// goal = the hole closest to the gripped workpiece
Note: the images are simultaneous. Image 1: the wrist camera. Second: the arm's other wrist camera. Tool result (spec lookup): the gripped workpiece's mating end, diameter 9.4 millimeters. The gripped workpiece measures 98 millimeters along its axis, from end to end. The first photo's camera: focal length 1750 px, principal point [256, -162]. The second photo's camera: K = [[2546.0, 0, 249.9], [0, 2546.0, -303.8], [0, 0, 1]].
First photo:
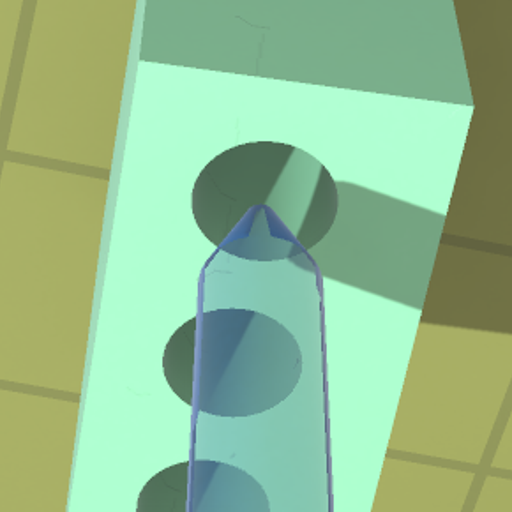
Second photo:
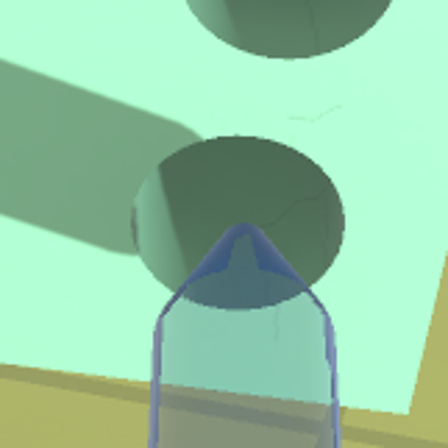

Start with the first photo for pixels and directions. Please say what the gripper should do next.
It's lined up and straight, so push it straight in.
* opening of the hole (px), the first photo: [264, 202]
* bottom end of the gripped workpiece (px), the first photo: [260, 216]
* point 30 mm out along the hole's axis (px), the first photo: [266, 489]
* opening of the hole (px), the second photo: [238, 224]
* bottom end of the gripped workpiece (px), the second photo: [243, 240]
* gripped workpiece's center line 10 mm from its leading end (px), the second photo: [244, 363]
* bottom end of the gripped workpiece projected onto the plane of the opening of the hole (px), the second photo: [243, 222]
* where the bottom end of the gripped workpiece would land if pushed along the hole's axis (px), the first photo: [260, 203]
